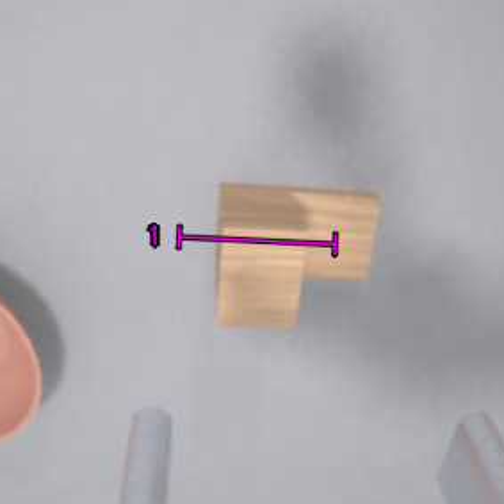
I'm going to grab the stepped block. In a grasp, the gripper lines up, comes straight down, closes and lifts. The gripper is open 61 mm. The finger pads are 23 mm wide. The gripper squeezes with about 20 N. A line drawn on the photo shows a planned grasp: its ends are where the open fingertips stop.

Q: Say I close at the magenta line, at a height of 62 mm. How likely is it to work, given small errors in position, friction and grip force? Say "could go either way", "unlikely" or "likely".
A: unlikely
